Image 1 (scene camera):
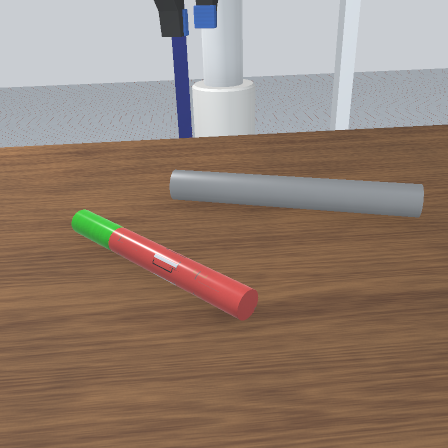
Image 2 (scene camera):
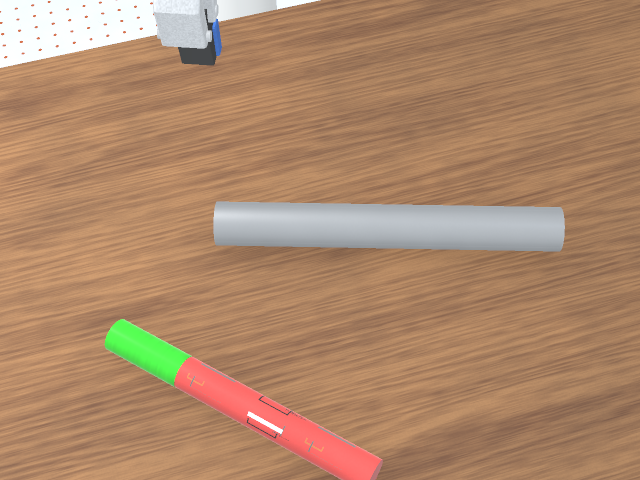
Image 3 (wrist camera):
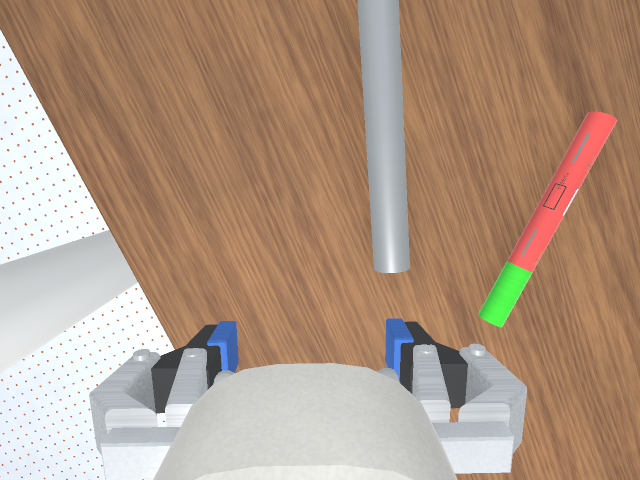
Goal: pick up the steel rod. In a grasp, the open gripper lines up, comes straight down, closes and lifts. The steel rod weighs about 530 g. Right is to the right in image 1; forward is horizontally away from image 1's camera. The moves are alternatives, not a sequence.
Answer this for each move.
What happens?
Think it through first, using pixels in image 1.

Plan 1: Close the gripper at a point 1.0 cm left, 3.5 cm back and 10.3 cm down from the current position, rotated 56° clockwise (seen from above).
Open fingertips: [149, 183] and [217, 174]
Their height above the table: 1.1 cm
Way in: clear.
The fingers overlap it by 1.1 cm from their tips.
They meet a corner or a slope.
That's too steep for friction to hold.
Answer: It slips out as the fingers close.

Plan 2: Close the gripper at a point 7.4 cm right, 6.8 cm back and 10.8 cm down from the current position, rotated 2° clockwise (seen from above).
Open fingertips: [290, 215] and [305, 185]
Their height above the table: 0.6 cm
Way in: clear.
The fingers overlap it by 1.7 cm from their tips.
Width at the pads: 2.3 cm
Once gripped, the pads press on it about 5° from head-on.
Weight: about 530 g
Center of mass: [290, 192], 0.6 cm horizontally from the middle of where it's gripped
The pads can hold that.
Answer: It's held firmly, and lifts cleanly.

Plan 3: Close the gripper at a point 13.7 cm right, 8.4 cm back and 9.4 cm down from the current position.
Open fingertips: [397, 204] and [395, 173]
Their height above the table: 2.0 cm
Way in: clear.
The fingers overlap it by 0.2 cm from their tips.
They meet a corner or a slope.
That's too steep for friction to hold.
Answer: It slips out of the fingers as they lift.
